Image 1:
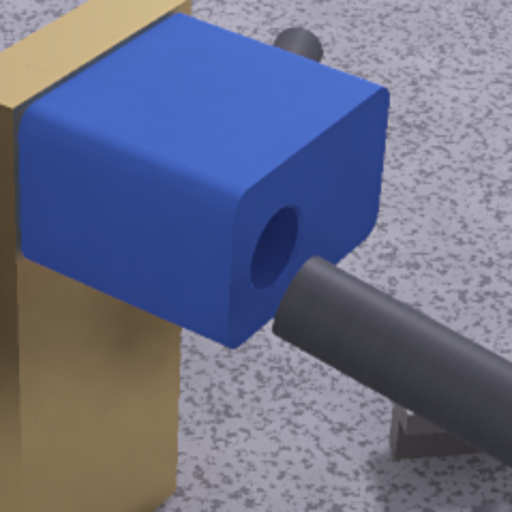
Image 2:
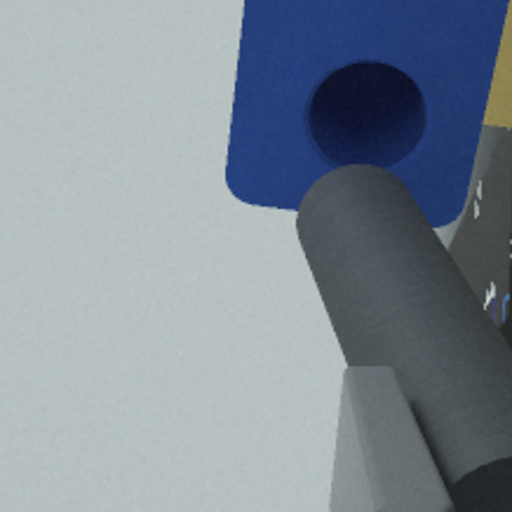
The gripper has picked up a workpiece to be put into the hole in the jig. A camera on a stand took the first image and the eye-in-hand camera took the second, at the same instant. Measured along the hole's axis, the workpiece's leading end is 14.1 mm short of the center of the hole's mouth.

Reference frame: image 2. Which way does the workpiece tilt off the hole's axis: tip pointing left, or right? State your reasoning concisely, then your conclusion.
Tip at (355, 219)
50 mm back along its center line: (430, 367)
If it were straight, that would be at (357, 383)
The difference has a component of 73.9 px right
At about 7.39 px/mm, that's 73.9 / 7.39 = 10.0 mm
Its back end leans asin(10.0 / 50) = 12° that way, so its tip points left
Final answer: left
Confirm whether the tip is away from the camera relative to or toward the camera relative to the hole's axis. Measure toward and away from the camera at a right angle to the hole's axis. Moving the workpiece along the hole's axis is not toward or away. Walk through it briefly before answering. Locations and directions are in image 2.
Image 2: tip at (355, 219), hole at (367, 119)
Image 1: tip at (296, 295), hole at (277, 249)
Let g be the gap along the axis, d the offset away from image 2's camera, and s the offset to the right in image 2
s ≈ -2.5 mm
In image 2 it looks 17.5 mm out along the axis: 0.37 g + 0.93 d + 0.01 s = 17.5
In image 1 it looks 8.1 mm out along the axis: 0.9 g - 0.29 d + 0.32 s = 8.1
Solving: g = 14.1 mm, d = 13.2 mm
Final answer: away
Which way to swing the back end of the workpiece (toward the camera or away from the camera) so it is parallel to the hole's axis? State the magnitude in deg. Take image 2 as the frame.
2° away
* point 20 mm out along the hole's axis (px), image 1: (348, 279)
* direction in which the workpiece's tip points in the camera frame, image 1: [-0.84, -0.47, 0.25]
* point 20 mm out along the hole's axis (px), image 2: (369, 164)
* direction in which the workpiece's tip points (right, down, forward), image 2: [-0.08, -0.40, 0.91]
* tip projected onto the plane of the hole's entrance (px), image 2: (355, 185)
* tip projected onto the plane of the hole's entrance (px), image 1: (245, 274)
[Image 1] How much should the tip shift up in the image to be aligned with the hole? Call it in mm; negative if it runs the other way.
+8.2
